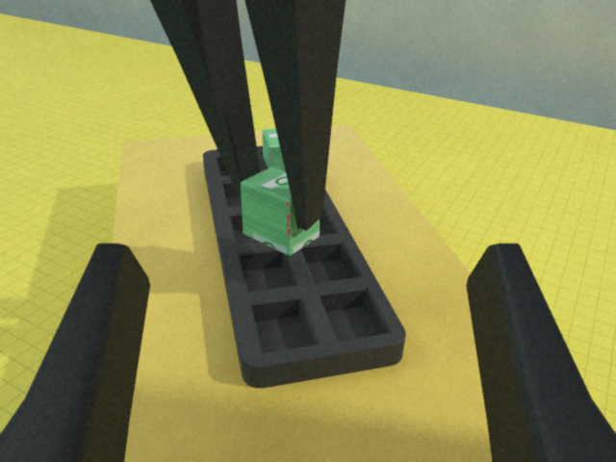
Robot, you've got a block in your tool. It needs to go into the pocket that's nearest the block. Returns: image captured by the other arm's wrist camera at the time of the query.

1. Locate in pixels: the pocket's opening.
(266, 268)
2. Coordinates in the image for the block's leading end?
(281, 237)
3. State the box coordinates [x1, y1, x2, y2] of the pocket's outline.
[239, 248, 295, 290]
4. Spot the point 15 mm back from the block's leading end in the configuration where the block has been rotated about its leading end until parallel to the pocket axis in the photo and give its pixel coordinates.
(280, 203)
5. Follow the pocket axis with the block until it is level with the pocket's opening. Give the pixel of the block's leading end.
(281, 266)
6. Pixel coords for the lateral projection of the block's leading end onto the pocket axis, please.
(265, 238)
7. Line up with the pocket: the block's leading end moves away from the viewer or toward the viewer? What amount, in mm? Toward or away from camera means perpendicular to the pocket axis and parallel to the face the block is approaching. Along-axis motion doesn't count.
1.0 mm toward
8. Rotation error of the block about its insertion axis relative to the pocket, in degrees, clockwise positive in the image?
-38
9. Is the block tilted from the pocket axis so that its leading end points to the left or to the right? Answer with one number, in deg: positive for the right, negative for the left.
0
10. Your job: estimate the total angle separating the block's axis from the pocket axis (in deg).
1
